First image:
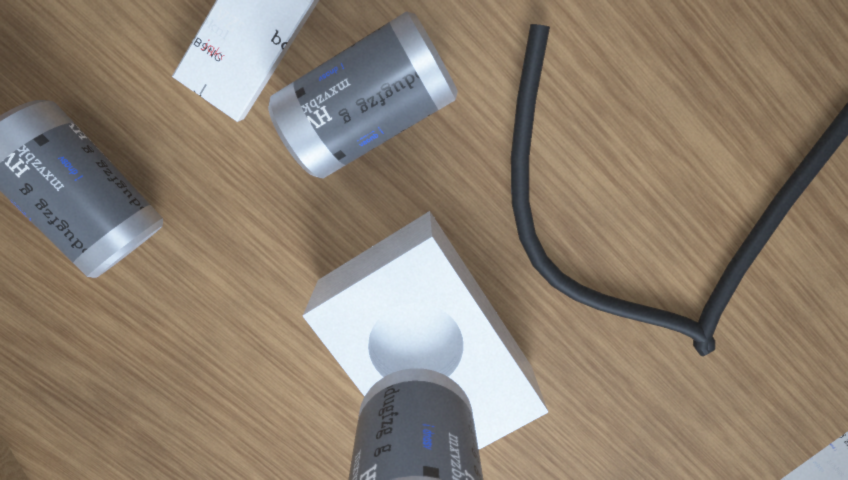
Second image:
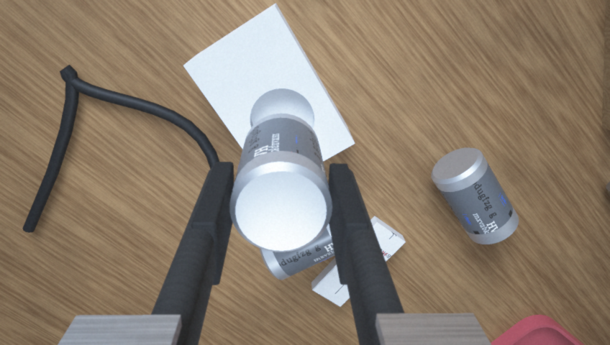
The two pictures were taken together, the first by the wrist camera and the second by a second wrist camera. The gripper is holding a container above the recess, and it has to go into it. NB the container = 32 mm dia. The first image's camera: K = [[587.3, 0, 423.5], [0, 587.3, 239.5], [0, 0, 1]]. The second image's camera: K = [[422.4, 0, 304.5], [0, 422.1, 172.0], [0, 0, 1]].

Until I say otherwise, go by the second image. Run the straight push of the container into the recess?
Yes. It's lined up and straight, so push it straight in.
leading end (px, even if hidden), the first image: (416, 414)
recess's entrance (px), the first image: (415, 346)
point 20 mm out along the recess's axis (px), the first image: (415, 377)
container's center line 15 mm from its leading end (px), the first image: (416, 448)
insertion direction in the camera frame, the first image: [-0.01, -0.30, 0.95]
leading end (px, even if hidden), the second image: (281, 148)
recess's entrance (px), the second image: (282, 120)
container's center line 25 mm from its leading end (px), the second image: (281, 171)
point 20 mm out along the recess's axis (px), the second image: (282, 132)
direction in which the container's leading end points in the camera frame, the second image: [-0.05, -0.41, 0.91]
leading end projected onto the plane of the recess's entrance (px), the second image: (282, 120)
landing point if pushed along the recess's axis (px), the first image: (416, 346)
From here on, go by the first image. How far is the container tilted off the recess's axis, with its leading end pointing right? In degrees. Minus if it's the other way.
0
